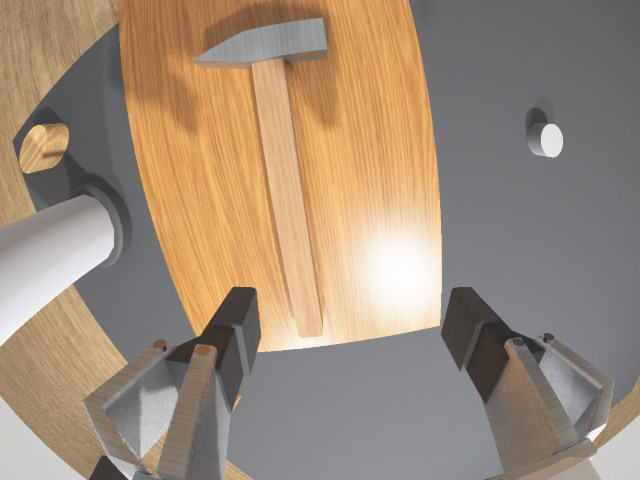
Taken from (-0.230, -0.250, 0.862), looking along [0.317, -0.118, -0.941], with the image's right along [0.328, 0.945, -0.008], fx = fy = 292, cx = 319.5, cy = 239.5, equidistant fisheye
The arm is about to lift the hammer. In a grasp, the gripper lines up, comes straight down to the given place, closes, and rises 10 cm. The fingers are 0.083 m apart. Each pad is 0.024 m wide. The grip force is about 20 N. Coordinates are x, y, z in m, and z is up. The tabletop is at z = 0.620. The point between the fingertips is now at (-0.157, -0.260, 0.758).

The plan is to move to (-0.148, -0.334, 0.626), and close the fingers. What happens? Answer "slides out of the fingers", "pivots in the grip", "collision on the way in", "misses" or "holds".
collision on the way in
